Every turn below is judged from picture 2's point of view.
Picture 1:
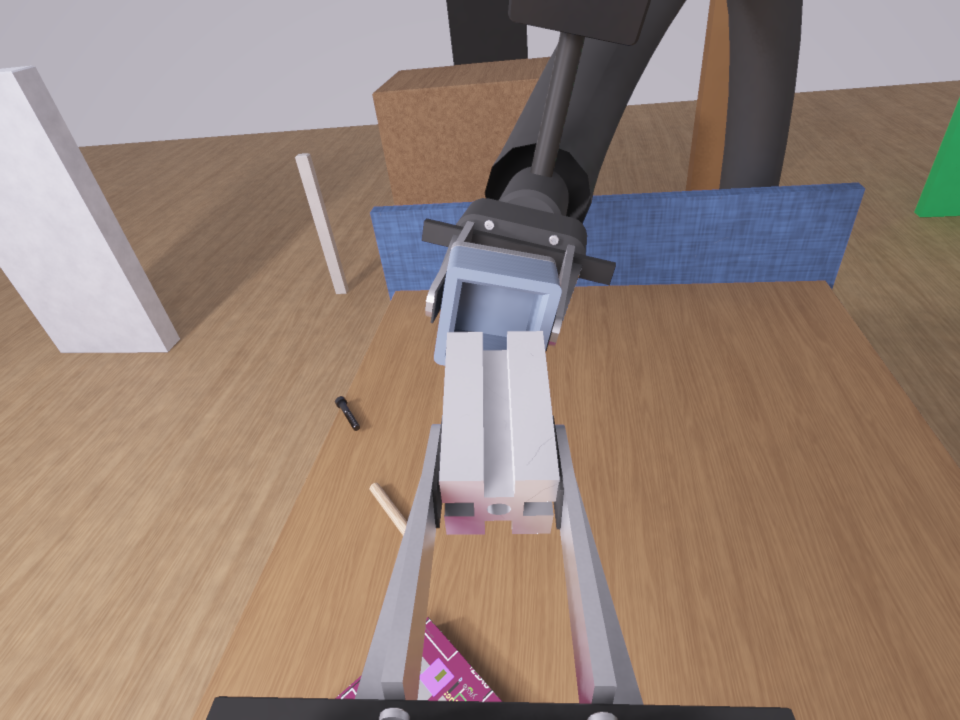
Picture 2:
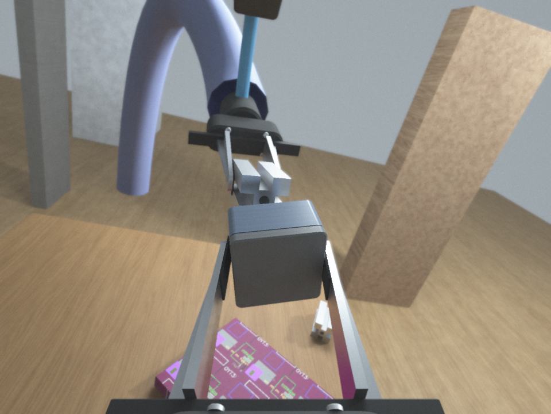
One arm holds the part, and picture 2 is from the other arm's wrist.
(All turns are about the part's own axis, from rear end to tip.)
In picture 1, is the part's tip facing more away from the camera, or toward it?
away
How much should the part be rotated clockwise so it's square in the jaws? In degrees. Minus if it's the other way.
0
